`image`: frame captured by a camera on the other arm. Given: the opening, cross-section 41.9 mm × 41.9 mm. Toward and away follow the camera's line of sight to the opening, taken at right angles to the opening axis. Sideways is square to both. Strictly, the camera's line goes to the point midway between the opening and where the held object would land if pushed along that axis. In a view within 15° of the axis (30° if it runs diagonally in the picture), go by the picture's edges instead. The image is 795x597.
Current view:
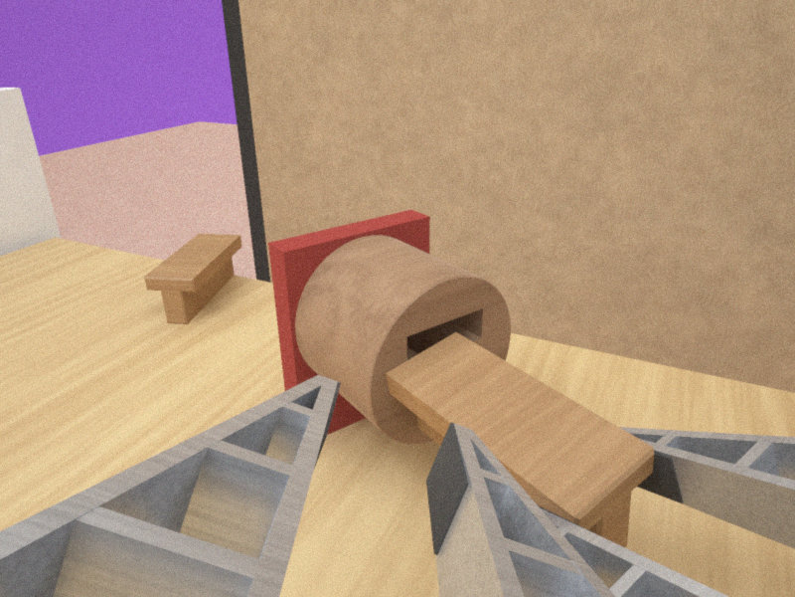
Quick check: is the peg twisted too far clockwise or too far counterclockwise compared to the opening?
counterclockwise

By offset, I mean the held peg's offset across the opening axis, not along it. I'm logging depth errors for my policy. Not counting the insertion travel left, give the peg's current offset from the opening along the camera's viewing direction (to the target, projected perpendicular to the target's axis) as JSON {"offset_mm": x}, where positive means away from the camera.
{"offset_mm": -3.1}

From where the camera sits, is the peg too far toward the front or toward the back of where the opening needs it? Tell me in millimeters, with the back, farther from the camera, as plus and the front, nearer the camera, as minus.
-3.1 mm

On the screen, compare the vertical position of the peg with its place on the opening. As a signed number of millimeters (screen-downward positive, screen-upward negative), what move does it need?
-12.4 mm

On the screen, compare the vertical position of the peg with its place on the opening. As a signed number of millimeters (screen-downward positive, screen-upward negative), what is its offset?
+12.4 mm

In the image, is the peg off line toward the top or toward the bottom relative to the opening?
Toward the bottom
